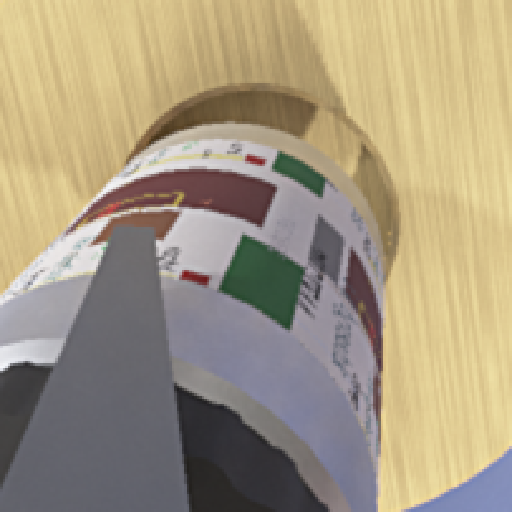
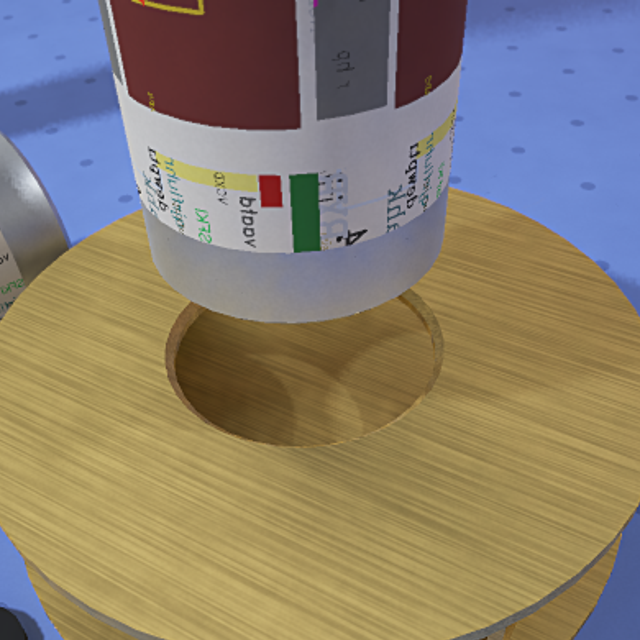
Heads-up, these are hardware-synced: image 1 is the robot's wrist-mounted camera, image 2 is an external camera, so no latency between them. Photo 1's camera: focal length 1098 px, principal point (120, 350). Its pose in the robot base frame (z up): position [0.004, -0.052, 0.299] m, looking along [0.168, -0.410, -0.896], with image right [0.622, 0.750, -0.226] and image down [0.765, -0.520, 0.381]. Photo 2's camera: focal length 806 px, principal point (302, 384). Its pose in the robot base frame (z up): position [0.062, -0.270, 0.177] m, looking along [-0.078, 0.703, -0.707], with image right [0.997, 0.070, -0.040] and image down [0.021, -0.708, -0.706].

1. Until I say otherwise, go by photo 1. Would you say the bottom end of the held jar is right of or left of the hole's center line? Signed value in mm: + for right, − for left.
-0.4

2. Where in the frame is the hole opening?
(252, 228)

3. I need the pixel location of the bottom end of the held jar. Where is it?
(233, 269)

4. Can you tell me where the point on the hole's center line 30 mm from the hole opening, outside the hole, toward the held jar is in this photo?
(236, 266)

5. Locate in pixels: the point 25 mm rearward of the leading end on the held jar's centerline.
(215, 309)

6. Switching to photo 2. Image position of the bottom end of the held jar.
(296, 235)

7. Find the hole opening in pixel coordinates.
(303, 341)

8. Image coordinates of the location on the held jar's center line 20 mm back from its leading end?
(292, 153)

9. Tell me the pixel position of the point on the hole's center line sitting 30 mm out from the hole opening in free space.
(298, 241)

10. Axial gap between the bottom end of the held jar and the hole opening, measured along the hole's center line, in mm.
31.9 mm

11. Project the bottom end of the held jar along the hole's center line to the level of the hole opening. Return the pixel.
(302, 342)

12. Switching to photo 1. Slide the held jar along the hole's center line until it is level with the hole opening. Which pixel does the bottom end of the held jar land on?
(250, 227)

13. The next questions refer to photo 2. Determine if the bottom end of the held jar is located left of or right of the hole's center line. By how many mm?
0.3 mm left
